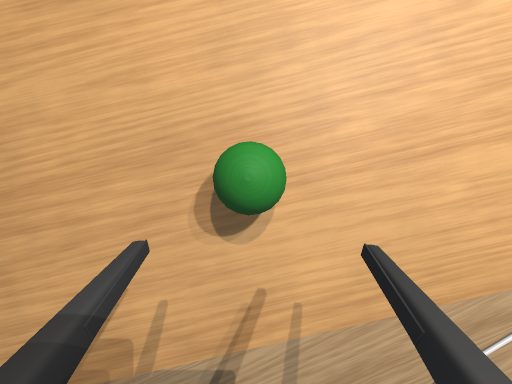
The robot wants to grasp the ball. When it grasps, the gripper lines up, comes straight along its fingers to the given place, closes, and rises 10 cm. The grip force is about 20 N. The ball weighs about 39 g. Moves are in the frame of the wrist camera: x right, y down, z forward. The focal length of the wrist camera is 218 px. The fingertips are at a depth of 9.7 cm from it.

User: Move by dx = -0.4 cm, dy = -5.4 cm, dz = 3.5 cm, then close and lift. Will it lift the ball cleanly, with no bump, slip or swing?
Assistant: No

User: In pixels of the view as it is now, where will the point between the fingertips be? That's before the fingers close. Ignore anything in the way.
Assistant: (248, 142)
